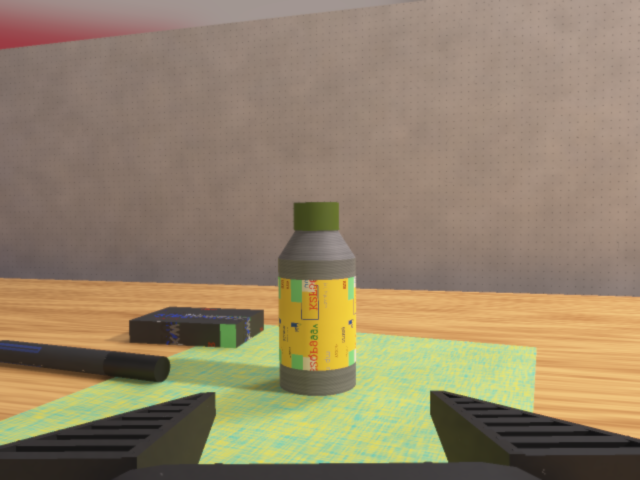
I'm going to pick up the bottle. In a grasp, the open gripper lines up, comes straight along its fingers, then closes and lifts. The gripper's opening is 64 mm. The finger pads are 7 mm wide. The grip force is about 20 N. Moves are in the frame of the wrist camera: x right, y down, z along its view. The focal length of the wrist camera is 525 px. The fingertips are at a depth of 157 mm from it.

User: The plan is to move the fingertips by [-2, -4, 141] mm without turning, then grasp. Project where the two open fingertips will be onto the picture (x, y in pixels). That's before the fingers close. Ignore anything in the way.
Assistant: [260, 319] and [373, 318]

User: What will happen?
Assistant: The fingers miss it, and close on air.

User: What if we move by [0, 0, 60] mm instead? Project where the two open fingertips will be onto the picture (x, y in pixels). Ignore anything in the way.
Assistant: [244, 358] and [399, 357]

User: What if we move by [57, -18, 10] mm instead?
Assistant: [402, 337] and [604, 335]

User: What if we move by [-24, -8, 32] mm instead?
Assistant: [166, 354] and [344, 353]

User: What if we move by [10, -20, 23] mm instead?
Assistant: [259, 323] and [446, 322]

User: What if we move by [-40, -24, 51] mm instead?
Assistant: [140, 303] and [301, 302]

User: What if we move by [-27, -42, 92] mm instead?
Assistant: [197, 254] and [332, 253]

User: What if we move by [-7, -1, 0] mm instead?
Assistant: [190, 398] and [404, 397]
